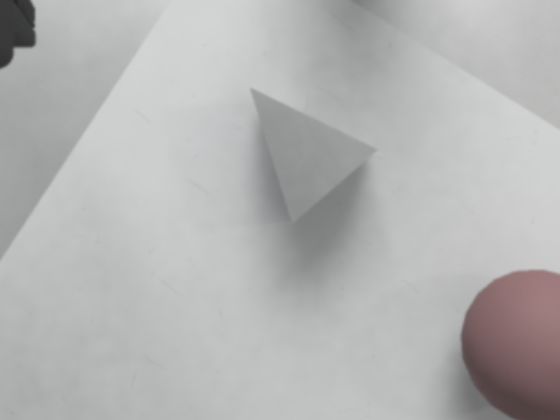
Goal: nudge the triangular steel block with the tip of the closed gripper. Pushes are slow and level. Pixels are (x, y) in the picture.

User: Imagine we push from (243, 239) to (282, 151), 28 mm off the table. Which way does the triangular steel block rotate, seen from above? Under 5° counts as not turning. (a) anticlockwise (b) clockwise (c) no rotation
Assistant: b
